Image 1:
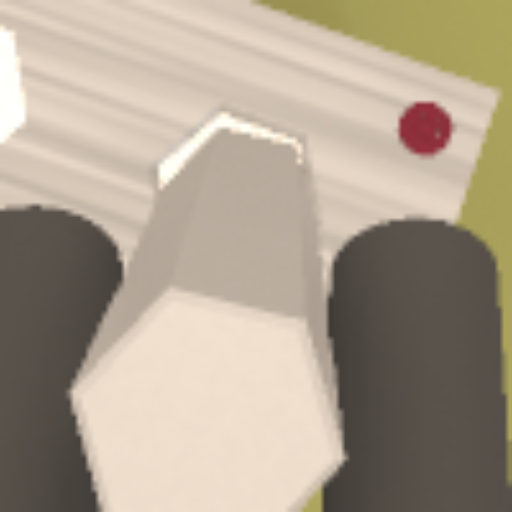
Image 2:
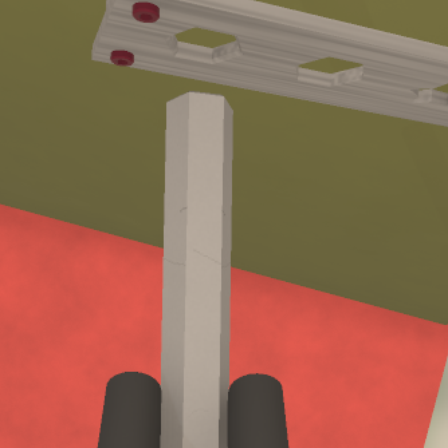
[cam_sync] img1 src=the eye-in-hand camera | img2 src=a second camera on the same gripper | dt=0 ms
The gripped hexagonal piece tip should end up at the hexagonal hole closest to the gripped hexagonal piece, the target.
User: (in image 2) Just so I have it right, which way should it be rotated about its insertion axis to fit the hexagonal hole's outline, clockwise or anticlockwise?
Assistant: Clockwise

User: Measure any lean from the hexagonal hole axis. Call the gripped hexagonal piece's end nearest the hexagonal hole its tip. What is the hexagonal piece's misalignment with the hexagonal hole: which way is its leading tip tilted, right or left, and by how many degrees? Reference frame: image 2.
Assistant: Left, 2 degrees

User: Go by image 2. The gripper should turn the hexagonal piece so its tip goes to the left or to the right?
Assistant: So the tip goes to the right.

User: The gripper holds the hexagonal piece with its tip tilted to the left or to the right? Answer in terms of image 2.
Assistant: The tip is tilted to the left.

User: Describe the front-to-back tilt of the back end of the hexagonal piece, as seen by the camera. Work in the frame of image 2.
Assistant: Leaning toward the camera

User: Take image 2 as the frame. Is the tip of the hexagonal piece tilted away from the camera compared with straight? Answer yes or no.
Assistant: yes
